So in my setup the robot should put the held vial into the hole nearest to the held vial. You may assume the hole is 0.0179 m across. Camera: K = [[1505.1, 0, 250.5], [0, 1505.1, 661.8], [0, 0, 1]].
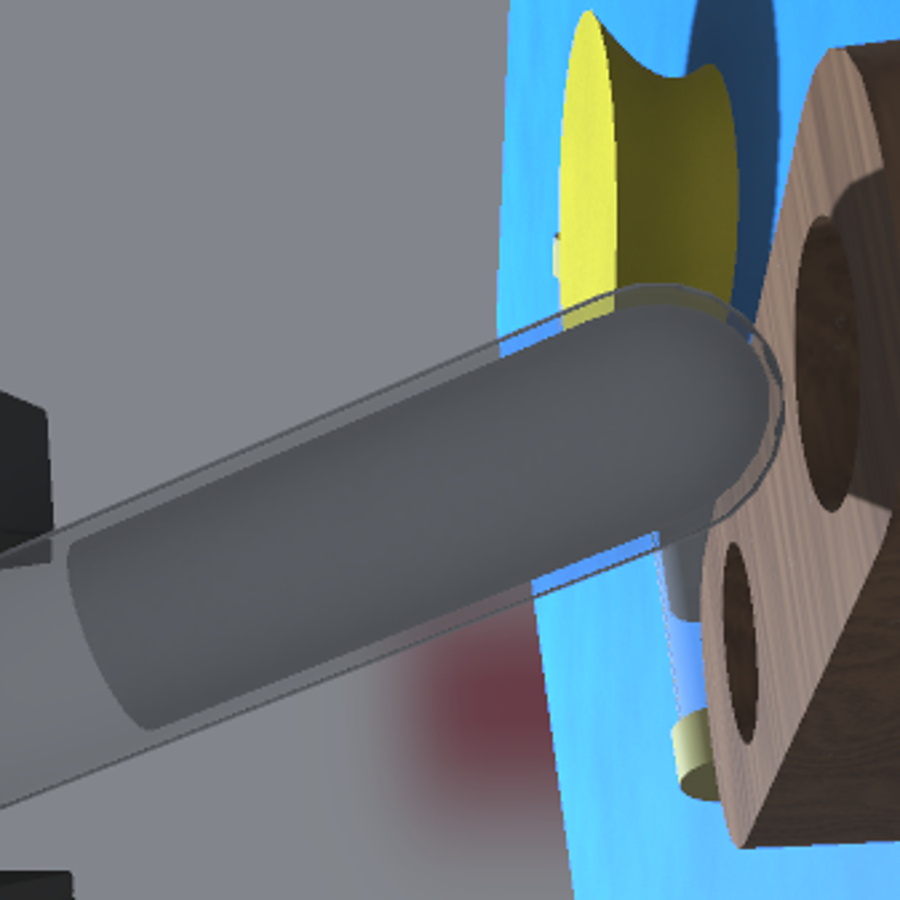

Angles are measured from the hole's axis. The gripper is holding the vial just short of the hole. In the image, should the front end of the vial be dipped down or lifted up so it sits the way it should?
down
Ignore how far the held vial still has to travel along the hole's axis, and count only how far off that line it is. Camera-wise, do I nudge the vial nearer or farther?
nearer
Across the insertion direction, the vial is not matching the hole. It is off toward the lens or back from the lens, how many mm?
Back from the lens, 1.4 mm.
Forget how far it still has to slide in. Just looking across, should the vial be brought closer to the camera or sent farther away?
closer
